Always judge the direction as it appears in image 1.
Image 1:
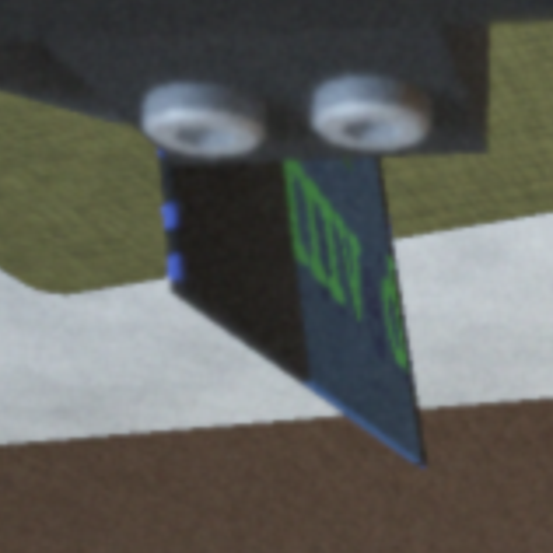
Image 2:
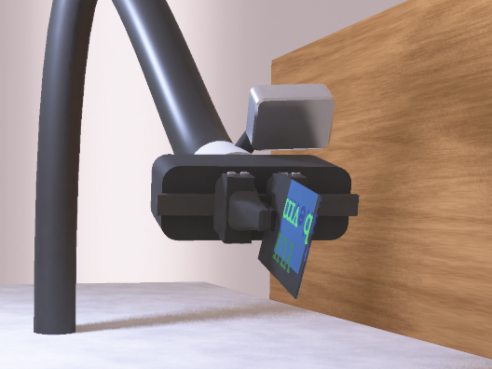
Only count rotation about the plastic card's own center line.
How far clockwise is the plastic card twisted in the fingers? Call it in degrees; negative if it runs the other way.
-11

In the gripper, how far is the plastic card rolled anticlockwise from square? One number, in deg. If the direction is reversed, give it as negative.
11
